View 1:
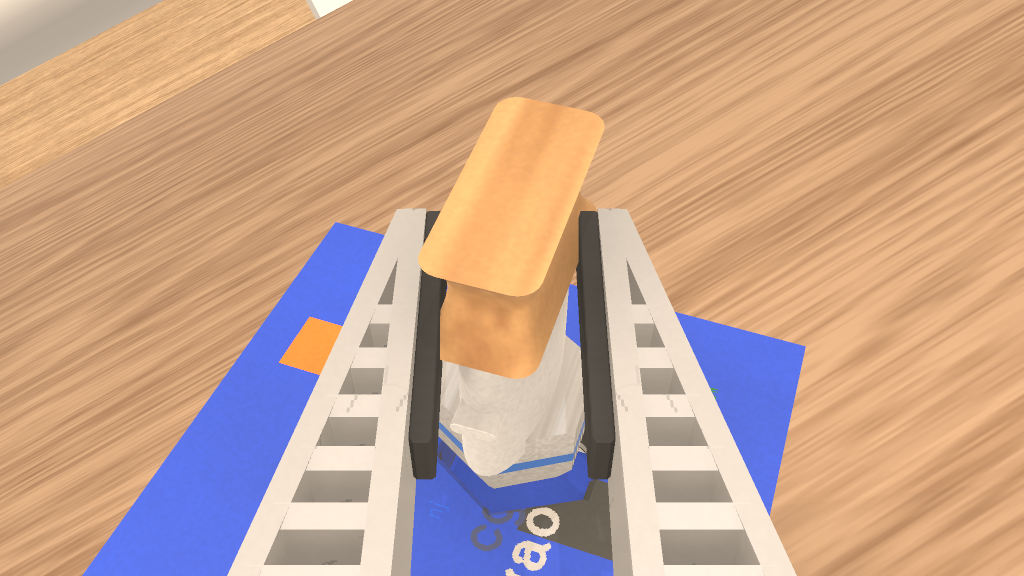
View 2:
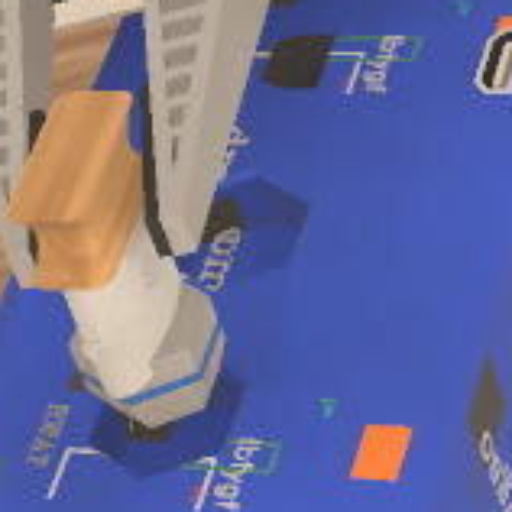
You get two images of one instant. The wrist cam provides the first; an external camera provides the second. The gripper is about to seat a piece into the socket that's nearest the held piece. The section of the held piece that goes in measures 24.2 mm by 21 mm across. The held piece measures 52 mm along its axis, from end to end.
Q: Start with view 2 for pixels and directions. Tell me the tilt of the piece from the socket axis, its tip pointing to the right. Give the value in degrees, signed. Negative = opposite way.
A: -1
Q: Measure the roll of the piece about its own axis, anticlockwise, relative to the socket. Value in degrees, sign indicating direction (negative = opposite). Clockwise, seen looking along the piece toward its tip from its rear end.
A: 2
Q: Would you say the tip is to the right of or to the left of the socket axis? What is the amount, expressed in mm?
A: Right, 2.0 mm
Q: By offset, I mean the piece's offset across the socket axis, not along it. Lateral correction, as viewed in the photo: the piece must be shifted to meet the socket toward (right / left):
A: Left
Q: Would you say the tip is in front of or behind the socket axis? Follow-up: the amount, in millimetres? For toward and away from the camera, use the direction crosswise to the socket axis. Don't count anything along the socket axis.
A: Behind, 1.8 mm
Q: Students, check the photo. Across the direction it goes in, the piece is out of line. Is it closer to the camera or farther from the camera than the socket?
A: Farther
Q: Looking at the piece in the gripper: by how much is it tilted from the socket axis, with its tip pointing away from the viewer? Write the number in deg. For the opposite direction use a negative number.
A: -3
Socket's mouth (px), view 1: [522, 437]
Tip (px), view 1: [514, 436]
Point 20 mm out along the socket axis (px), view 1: [525, 353]
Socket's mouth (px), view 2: [164, 411]
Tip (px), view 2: [165, 387]
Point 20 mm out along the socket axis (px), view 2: [126, 330]
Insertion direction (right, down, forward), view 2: [0.40, 0.75, 0.52]
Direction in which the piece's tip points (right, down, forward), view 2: [0.39, 0.79, 0.48]
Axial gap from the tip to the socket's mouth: 3.2 mm
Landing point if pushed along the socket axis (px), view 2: [171, 400]
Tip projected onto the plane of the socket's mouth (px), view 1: [513, 448]
